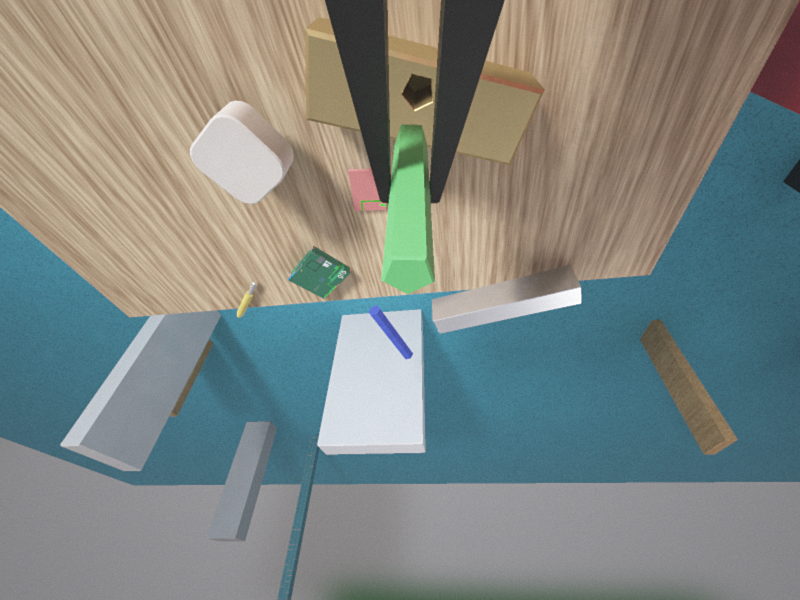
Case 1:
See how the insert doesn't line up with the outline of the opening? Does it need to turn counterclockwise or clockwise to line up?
clockwise

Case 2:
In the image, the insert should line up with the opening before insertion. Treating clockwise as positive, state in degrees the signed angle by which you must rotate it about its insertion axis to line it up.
+12°

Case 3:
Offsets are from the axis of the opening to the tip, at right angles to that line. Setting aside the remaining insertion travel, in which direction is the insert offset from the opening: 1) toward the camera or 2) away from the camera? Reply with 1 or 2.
2

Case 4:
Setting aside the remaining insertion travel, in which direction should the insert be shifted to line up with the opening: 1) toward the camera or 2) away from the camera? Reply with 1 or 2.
1

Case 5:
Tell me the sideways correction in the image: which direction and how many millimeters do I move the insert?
Right, 3.3 mm

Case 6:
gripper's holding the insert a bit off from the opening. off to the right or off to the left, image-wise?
to the left
